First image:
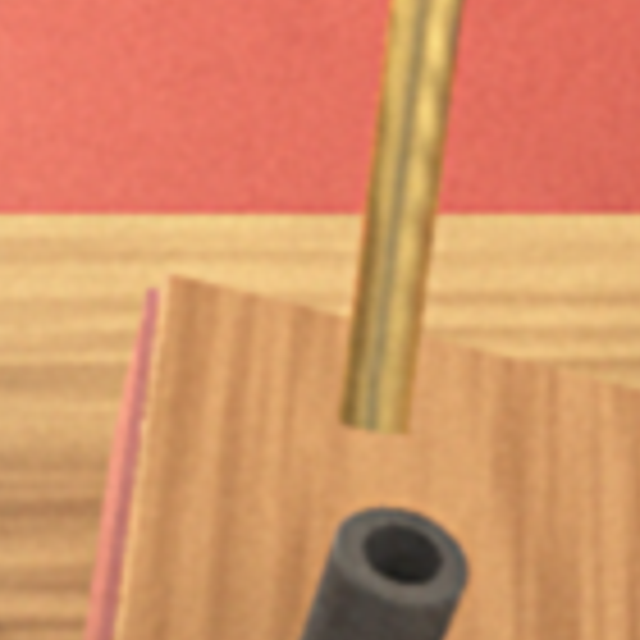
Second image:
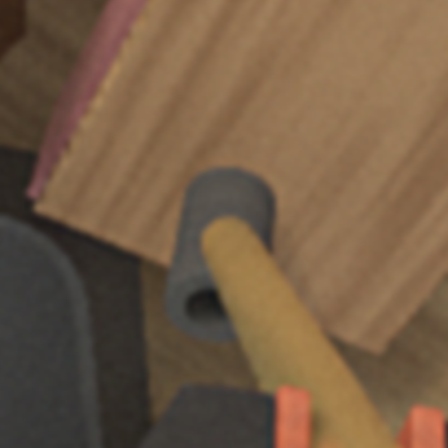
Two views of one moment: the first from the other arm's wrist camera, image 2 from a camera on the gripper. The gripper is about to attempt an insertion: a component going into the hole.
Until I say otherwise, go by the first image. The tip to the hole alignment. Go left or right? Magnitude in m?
Right, 0.0063 m
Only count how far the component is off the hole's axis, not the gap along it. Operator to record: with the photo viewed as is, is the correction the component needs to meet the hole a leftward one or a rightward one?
Rightward
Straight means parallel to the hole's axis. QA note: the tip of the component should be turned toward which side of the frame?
Left
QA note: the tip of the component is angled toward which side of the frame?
Right
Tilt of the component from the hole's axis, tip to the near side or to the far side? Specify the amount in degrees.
Near side, 34.1°
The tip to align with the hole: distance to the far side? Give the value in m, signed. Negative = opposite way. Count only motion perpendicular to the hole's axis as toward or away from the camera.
-0.0120
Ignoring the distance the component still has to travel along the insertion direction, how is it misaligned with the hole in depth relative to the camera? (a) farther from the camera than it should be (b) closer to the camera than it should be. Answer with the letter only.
a
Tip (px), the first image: x=372, y=427
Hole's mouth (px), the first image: x=402, y=554
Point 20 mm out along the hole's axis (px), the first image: x=460, y=395
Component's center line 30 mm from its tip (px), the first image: x=415, y=91
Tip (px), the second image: x=228, y=244
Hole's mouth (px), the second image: x=213, y=308
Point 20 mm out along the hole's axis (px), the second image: x=194, y=431
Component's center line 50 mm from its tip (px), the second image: x=277, y=332
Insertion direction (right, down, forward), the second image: [0.11, -0.65, 0.75]
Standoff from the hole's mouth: 0.0024 m
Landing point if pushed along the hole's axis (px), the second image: x=230, y=231
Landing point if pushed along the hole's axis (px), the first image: x=366, y=445
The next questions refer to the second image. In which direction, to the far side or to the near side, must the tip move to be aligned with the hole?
Far side
